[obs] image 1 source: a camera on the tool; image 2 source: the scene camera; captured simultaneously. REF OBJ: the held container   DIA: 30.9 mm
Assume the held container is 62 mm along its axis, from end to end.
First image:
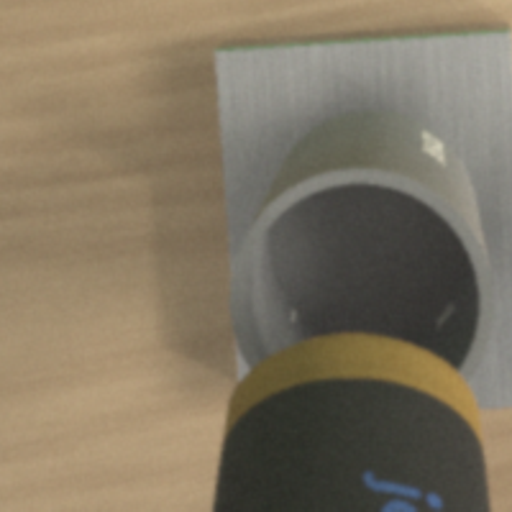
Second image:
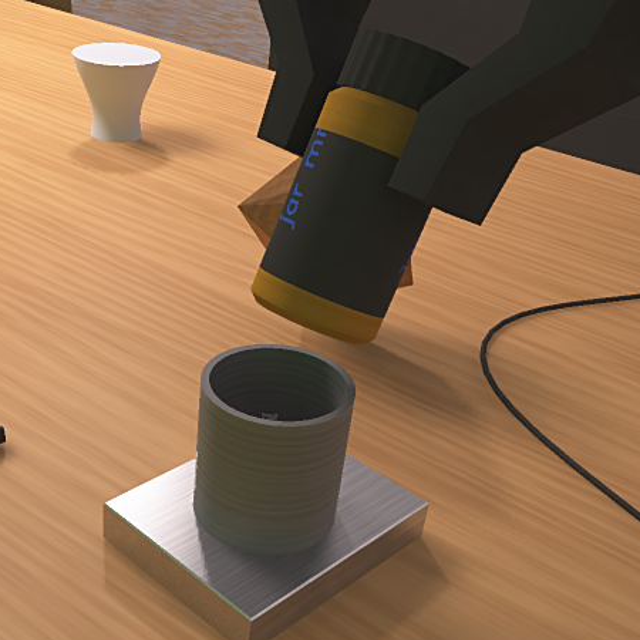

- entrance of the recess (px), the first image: [361, 301]
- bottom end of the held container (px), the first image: [353, 410]
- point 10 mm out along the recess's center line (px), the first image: [357, 333]
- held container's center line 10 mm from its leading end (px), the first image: [351, 489]
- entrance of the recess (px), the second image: [278, 382]
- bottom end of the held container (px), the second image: [309, 321]
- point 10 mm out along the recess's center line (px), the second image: [282, 345]
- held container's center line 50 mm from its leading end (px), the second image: [397, 111]
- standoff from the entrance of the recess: 1.4 cm
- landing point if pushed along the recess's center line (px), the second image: [302, 373]
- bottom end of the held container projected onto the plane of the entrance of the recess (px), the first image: [359, 356]

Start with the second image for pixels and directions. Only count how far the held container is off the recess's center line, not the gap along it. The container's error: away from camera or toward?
Away from the camera.

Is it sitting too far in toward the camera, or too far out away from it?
Too far out away from it

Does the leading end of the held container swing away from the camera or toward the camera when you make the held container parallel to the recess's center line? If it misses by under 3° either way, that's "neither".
away

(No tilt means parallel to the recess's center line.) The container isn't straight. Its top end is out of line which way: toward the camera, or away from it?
away

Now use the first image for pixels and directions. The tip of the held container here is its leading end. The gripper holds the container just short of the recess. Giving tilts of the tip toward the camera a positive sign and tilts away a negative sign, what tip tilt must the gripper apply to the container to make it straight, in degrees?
-25°

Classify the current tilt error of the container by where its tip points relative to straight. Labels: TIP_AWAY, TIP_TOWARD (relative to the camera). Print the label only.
TIP_TOWARD
